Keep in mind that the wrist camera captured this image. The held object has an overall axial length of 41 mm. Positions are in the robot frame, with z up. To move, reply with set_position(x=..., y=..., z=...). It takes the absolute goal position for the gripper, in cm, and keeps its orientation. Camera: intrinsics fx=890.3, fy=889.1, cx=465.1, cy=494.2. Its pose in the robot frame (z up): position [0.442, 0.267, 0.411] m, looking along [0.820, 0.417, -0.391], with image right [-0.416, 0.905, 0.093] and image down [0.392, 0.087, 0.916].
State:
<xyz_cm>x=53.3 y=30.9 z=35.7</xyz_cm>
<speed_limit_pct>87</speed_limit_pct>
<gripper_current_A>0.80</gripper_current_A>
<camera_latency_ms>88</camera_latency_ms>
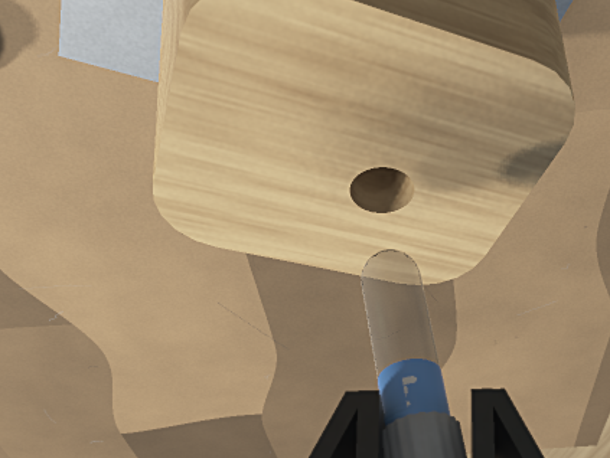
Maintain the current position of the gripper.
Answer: set_position(x=53.3, y=30.9, z=35.7)
